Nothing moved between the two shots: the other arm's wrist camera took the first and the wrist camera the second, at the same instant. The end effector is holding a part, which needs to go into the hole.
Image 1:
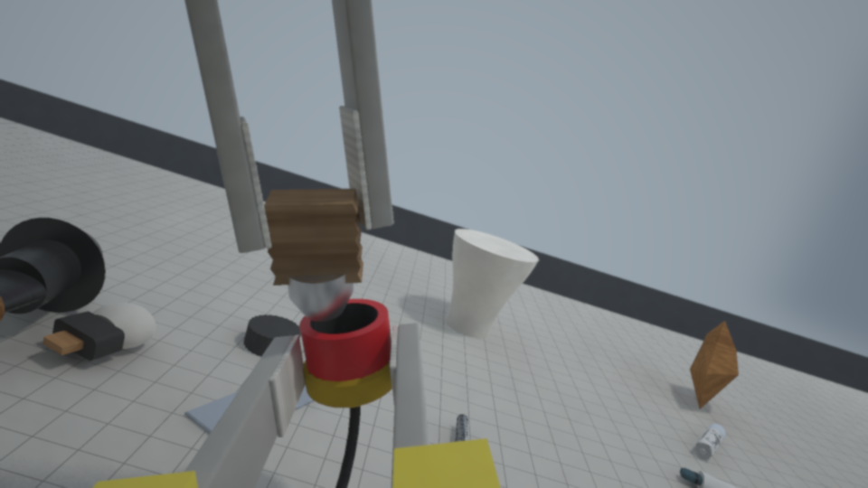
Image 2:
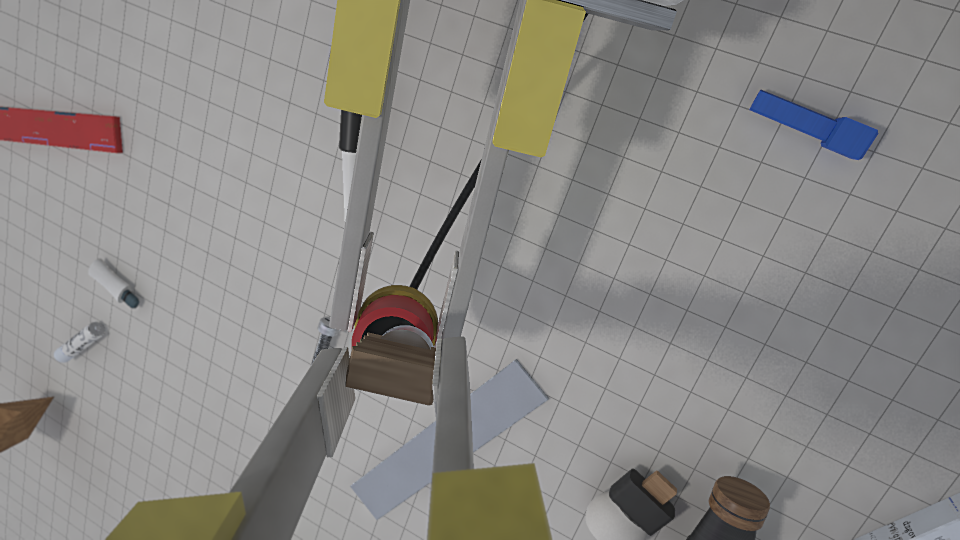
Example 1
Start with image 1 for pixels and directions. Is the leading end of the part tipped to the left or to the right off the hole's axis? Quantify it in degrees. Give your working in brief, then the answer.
Leading end at (323, 309)
30 mm back along its center line: (314, 225)
If it were straight, that would be at (309, 219)
The difference has a component of 4.7 px to the right
At about 3.46 px/mm, that's 4.7 / 3.46 = 1.4 mm
Its tail end leans asin(1.4 / 30) = 3° that way, so its leading end points to the left
Final answer: 3 degrees left

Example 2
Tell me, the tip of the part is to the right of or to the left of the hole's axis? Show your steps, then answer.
Leading end at (323, 309), hole at (344, 317)
Gap along the axis ≈ 4.2 mm
Pushed straight in, it lands at (325, 321)
Its miss has a component of 18.9 px to the left
Scale that way ≈ 3.16 px/mm
Offset = 18.9 / 3.16 = 6.0 mm
Final answer: left

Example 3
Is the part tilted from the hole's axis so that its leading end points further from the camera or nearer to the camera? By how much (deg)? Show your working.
If it were straight, the part would be seen about 66° from end-on
It's seen about 54° from end-on
Its tail end leans 66 - 54 = 12° nearer to the camera, so its leading end points further from the camera
Final answer: 12 degrees further
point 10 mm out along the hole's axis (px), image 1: (340, 289)
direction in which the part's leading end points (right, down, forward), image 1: [-0.01, 0.87, 0.49]
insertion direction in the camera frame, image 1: [0.08, 0.94, 0.32]
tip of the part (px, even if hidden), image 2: (407, 350)
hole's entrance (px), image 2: (391, 345)
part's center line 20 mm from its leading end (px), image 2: (400, 362)
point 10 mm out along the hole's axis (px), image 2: (388, 356)
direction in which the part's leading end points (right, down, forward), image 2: [0.00, -0.06, 1.00]
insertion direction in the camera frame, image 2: [-0.04, -0.26, 0.97]
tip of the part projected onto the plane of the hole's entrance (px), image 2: (408, 345)
